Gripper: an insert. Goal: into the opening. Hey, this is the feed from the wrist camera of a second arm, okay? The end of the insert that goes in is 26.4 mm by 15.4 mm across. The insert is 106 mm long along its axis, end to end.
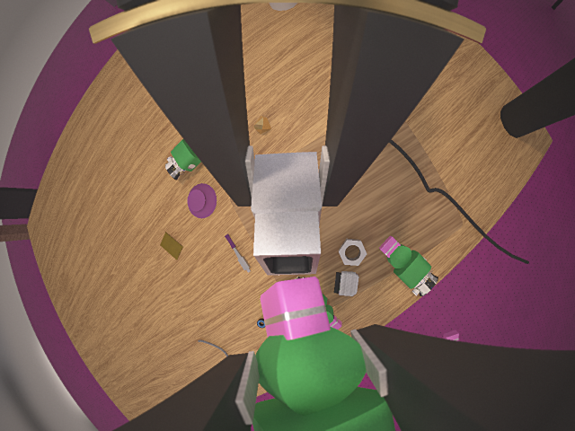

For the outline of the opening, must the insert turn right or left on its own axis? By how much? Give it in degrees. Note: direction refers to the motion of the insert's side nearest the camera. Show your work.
Across its tip, its midline runs from (267, 289) to (303, 284)
Matched to the opening, that would run from (267, 291) to (305, 283)
So it's rolled about 23° right
Answer: Left, 23°
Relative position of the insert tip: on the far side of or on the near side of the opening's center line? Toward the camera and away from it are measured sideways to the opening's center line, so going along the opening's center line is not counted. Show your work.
Tip at (286, 287), opening at (289, 266)
Gap along the axis ≈ 10.7 mm
Pushed straight in, it lands at (285, 260)
Its miss has a component of 6.4 px to the near side
Scale that way ≈ 0.61 px/mm
Offset = 6.4 / 0.61 = 10.5 mm
Answer: Near side
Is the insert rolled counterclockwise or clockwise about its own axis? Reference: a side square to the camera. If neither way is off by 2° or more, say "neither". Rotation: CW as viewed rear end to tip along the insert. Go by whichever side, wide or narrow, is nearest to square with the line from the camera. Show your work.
Across its tip, its midline runs from (267, 289) to (303, 284)
Square to the camera, that would run from (266, 291) to (305, 283)
So it's rolled about 21° clockwise
Answer: Clockwise
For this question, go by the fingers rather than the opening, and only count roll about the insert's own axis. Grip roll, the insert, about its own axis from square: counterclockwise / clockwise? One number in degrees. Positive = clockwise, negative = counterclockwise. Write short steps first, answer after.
Across its tip, its midline runs from (267, 289) to (303, 284)
Square in the fingers, that would run from (267, 291) to (305, 283)
So it's rolled about 23° clockwise
Answer: 23
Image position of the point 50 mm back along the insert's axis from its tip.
(314, 413)
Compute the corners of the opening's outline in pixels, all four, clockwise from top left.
(264, 257), (311, 256), (309, 272), (273, 273)
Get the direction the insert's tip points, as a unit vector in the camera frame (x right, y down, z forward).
[-0.20, -0.88, 0.44]
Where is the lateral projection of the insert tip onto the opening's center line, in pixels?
(289, 291)
